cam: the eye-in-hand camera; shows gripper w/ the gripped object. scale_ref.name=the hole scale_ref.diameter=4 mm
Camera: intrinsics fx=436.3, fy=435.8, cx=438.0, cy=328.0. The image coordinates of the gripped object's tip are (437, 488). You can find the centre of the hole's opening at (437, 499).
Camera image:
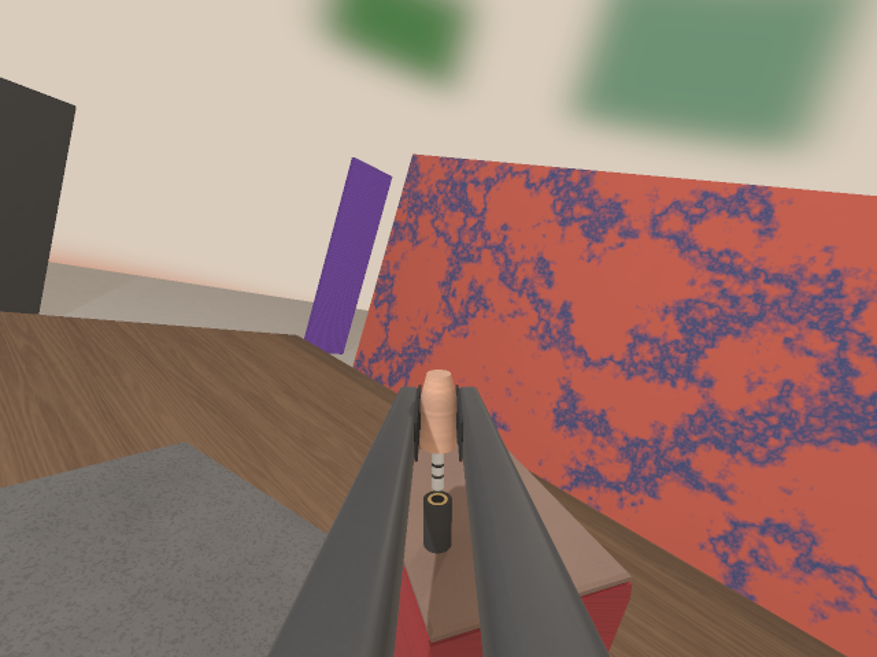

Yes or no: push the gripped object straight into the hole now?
Yes. It's lined up and straight, so guide it straight in.
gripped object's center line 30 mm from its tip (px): (438, 391)
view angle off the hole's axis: 55°
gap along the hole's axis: 3.4 mm
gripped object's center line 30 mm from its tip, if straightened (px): (438, 391)
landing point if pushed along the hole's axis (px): (437, 499)
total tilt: 0°
